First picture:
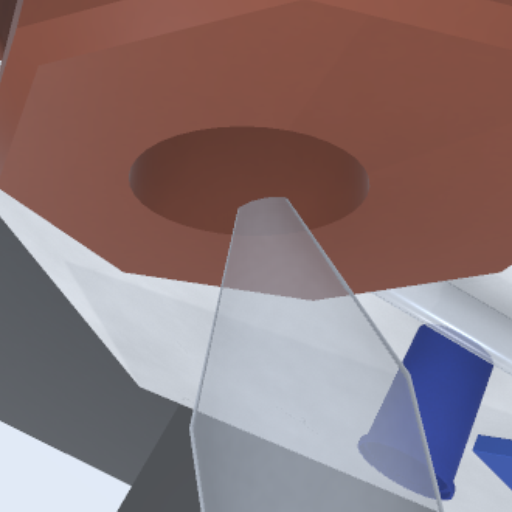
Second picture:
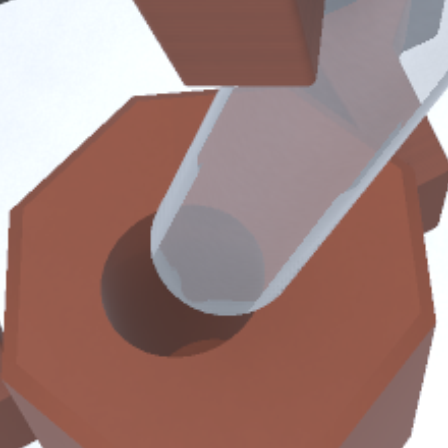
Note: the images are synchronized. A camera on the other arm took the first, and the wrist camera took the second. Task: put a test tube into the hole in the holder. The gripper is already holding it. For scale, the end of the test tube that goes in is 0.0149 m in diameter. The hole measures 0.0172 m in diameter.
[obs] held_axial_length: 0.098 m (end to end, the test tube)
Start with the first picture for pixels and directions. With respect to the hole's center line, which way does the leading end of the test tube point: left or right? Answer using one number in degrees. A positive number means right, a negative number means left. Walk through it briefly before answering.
Leading end at [263, 205]
10 mm back along its center line: [291, 349]
If it were straight, that would be at [256, 347]
The difference has a component of 34.7 px right
At about 14.97 px/mm, that's 34.7 / 14.97 = 2.3 mm
Its rear end leans asin(2.3 / 10) = 13° that way, so its leading end points left
So: -13
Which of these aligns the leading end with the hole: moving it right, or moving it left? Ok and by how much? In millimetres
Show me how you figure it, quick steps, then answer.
Leading end at [263, 205], hole at [249, 186]
Gap along the axis ≈ 0.7 mm
Pushed straight in, it lands at [263, 197]
Its miss has a component of 14.1 px right
Scale that way ≈ 13.86 px/mm
Offset = 14.1 / 13.86 = 1.0 mm
So: Left, 1.0 mm
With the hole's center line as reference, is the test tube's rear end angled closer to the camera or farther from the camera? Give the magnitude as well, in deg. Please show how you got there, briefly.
If it were straight, the test tube would be seen about 65° from end-on
It's seen about 75° from end-on
Its rear end leans 75 - 65 = 10° farther from the camera, so its leading end points closer to the camera
So: Farther, 10°
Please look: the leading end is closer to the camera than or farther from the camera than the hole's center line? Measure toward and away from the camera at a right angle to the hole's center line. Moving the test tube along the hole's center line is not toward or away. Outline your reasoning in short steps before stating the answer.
The first picture: leading end at [263, 205], hole at [249, 186]
The second picture: leading end at [198, 285], hole at [184, 278]
Let g be the gap along the axis, d the offset away from the first picture's camera, and s the offset to the right in the first picture
s ≈ 1.0 mm
In the first picture it looks 1.3 mm out along the axis: 0.9 g + 0.44 d = 1.3
In the second picture it looks -1.1 mm out along the axis: 0.38 g - 0.91 d + 0.15 s = -1.1
Solving: g = 0.6 mm, d = 1.6 mm
So: Farther
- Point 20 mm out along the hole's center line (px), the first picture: [233, 501]
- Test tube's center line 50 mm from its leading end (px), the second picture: [335, 75]
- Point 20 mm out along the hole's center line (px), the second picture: [167, 197]
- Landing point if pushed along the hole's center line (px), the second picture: [198, 288]
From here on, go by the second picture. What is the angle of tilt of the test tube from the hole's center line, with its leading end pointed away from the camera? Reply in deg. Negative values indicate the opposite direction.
6
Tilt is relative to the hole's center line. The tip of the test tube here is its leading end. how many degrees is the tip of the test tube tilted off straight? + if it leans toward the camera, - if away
-6°
